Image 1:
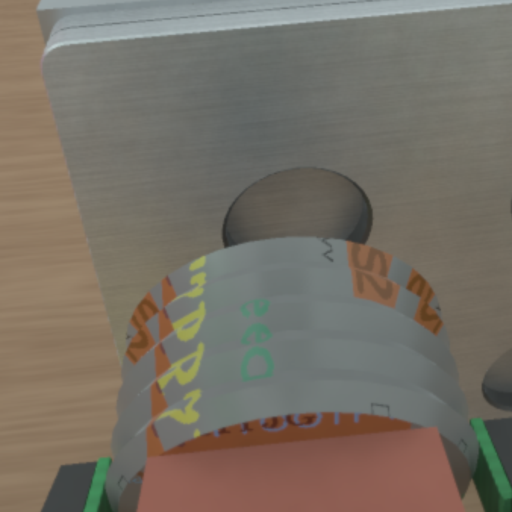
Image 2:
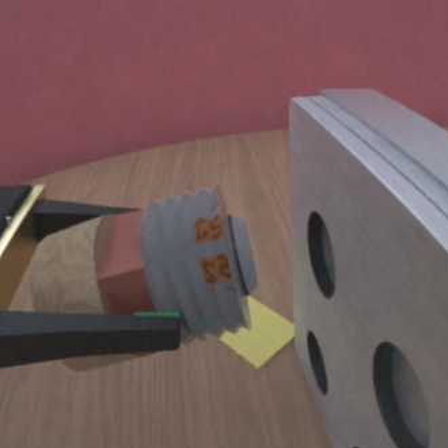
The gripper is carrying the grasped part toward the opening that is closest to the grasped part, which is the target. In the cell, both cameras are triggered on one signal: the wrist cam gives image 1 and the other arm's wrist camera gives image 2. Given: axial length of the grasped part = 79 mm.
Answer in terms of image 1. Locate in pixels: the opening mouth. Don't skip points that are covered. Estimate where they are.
(298,228)
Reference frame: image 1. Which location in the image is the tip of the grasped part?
(285,311)
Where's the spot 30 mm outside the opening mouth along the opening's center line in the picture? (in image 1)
(321,334)
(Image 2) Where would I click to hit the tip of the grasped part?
(251,252)
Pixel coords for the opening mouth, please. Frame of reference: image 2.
(320,255)
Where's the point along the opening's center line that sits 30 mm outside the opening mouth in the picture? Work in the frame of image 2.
(243,269)
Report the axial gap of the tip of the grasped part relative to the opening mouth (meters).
0.026 m
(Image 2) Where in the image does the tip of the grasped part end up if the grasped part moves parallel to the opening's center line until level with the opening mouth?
(315,240)
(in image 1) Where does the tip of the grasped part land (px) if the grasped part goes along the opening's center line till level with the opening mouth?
(270,224)
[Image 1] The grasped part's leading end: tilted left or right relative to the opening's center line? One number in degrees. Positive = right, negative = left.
5
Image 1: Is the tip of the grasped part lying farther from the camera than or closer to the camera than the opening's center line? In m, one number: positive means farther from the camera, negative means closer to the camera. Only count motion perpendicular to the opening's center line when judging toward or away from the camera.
-0.003
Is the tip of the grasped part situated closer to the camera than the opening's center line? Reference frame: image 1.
Yes
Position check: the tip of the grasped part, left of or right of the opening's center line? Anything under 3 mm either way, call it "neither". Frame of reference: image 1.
Left
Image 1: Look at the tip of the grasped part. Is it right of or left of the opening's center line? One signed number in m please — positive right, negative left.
-0.006
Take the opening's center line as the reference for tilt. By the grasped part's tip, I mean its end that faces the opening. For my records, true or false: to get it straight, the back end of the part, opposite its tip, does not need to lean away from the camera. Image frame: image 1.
True
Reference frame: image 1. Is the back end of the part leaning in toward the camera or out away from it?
away
